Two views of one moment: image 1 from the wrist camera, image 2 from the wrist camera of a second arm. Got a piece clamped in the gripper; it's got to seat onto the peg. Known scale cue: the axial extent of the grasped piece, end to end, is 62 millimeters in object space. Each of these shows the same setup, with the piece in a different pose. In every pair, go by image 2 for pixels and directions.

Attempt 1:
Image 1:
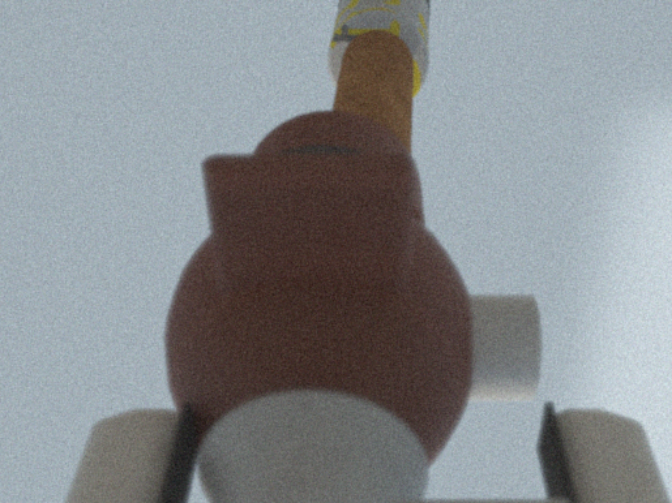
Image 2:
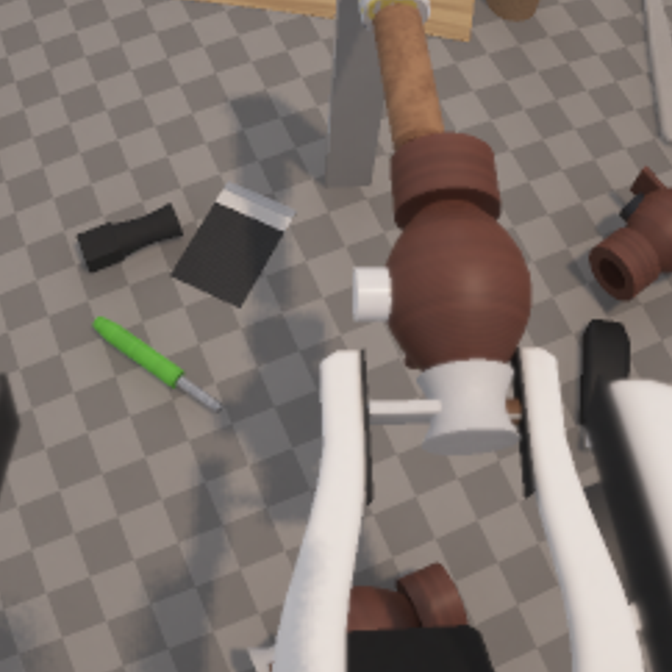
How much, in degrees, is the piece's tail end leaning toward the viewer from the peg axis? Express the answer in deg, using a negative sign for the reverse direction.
0
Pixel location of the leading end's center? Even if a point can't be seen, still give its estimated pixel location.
(441, 160)
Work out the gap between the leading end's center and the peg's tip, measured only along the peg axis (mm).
4 mm

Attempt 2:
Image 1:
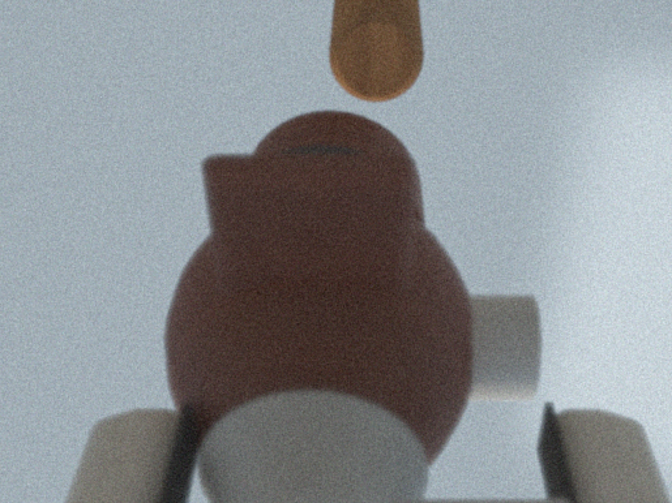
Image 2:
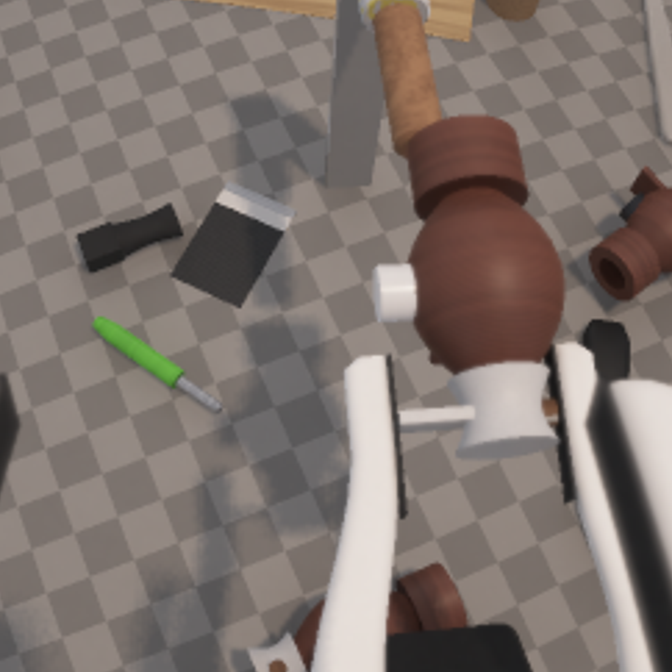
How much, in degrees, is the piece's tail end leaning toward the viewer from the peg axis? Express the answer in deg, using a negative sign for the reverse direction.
-3
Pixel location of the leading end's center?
(461, 143)
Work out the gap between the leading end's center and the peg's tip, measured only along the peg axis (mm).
8 mm

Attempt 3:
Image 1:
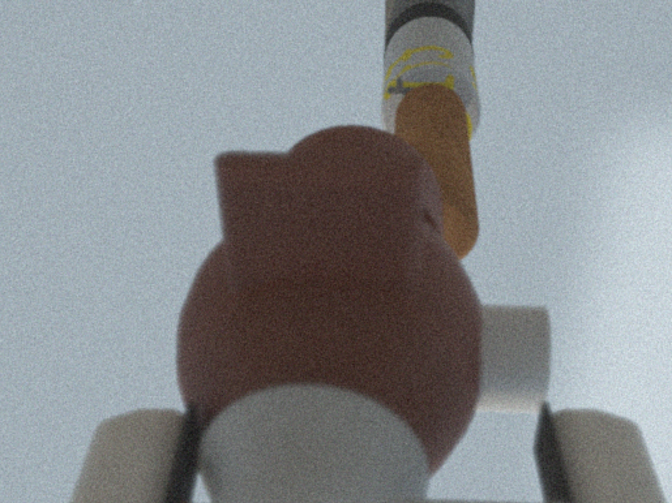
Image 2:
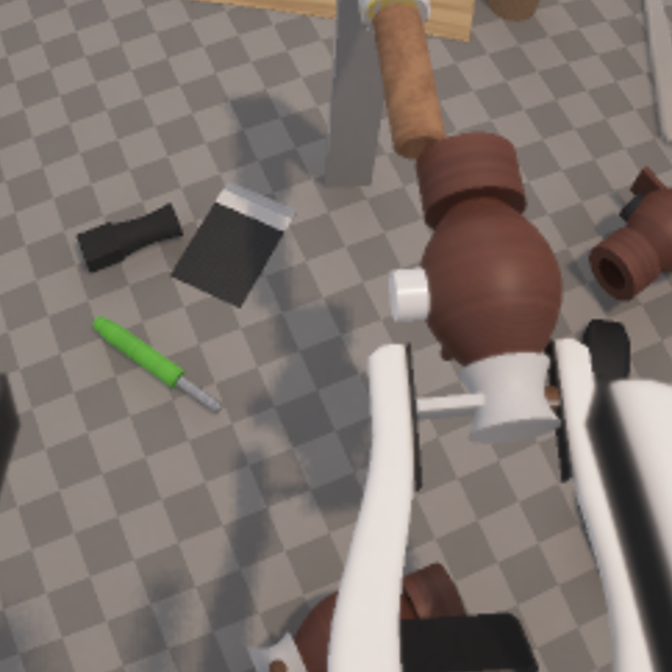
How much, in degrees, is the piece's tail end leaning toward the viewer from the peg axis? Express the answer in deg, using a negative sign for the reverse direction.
-3
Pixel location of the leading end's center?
(465, 158)
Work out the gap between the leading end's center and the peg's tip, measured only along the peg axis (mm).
1 mm

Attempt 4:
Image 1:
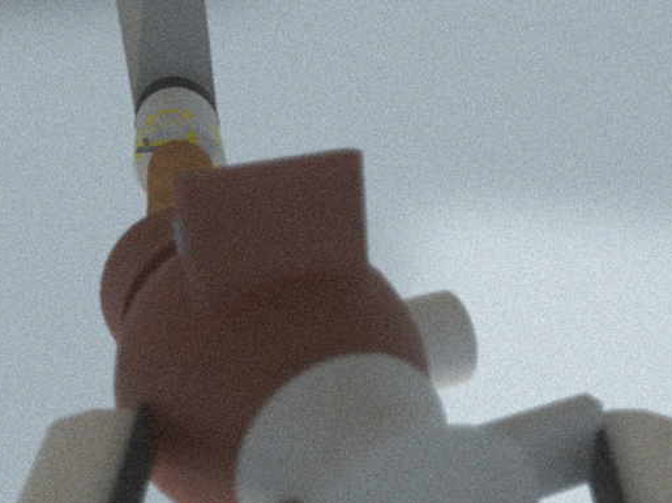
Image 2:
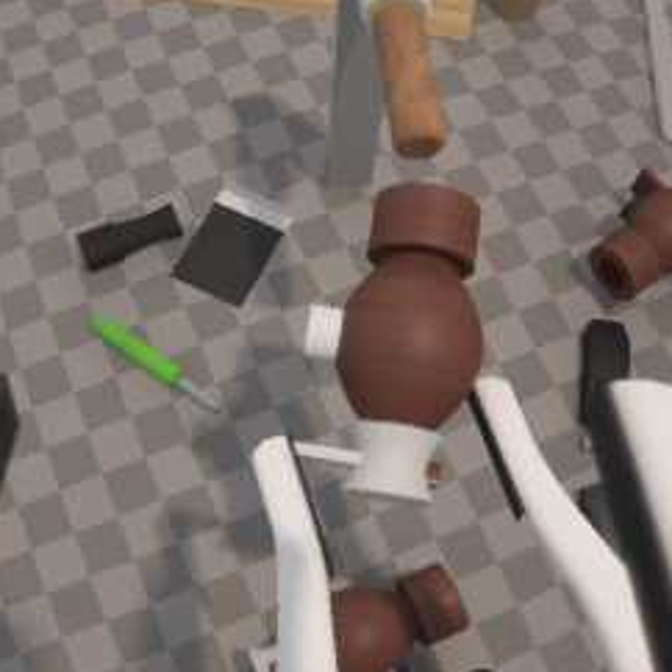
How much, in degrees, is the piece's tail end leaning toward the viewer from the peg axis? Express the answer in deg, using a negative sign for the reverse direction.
-5
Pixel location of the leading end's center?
(428, 205)
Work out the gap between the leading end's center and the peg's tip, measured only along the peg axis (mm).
13 mm

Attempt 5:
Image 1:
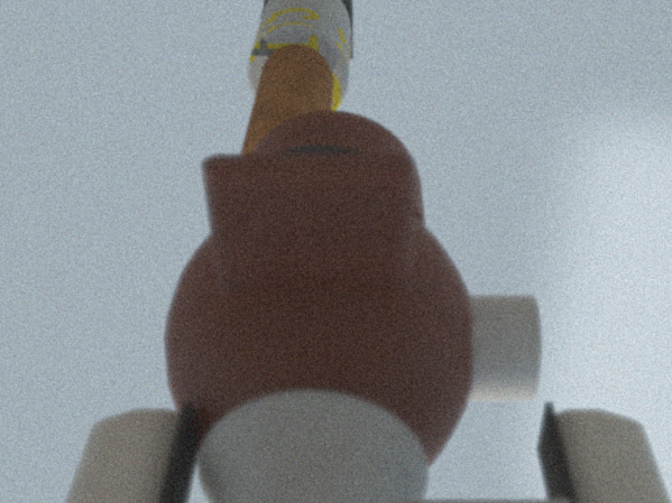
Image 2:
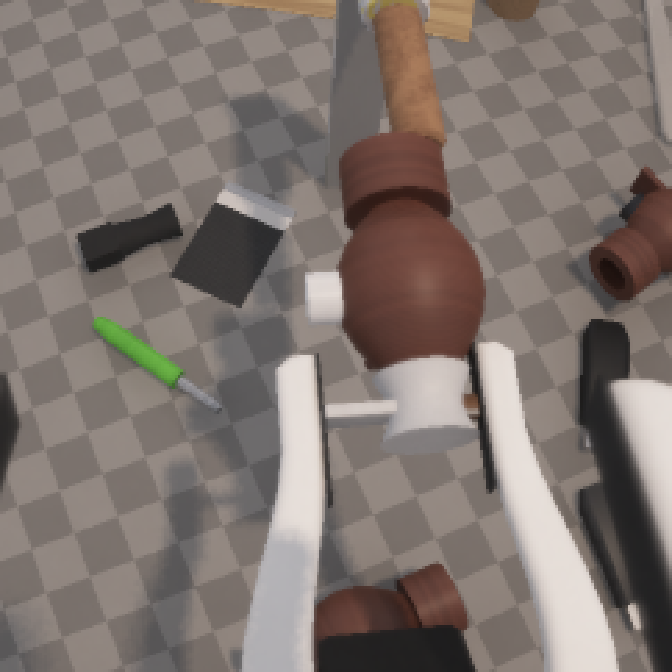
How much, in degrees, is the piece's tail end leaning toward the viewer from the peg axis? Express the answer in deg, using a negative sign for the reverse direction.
0
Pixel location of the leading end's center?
(390, 161)
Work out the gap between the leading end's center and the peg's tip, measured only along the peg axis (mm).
3 mm

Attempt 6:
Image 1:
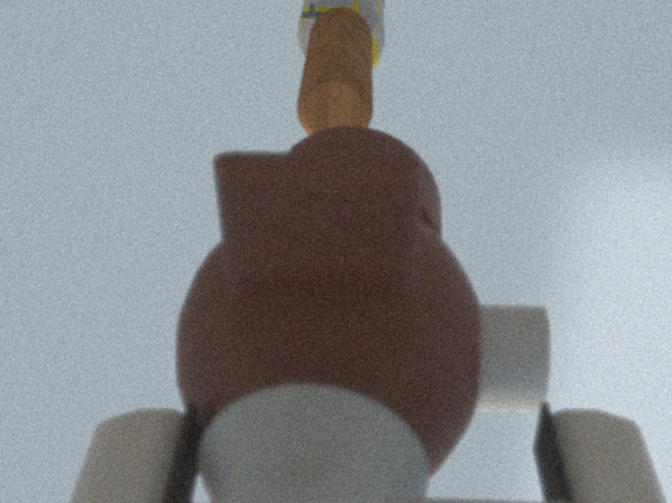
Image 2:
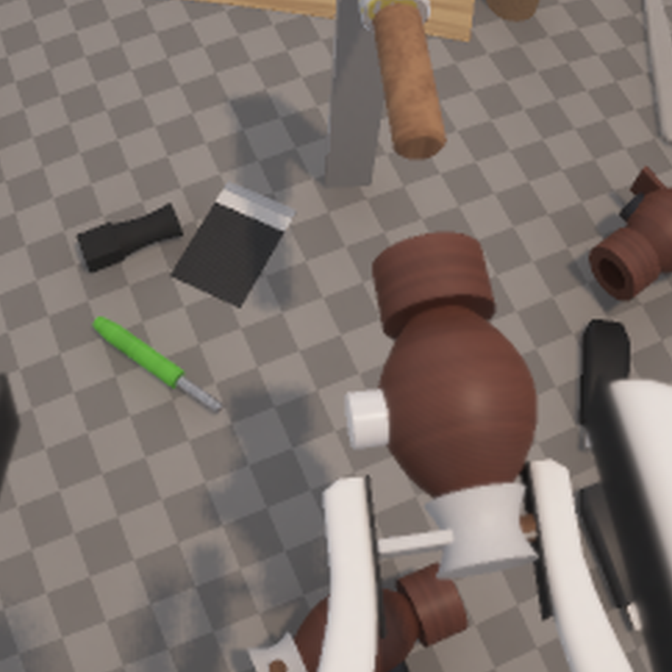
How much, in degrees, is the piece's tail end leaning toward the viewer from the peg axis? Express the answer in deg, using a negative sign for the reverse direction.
-1
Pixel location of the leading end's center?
(426, 258)
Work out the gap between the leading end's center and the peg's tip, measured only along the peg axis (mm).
28 mm
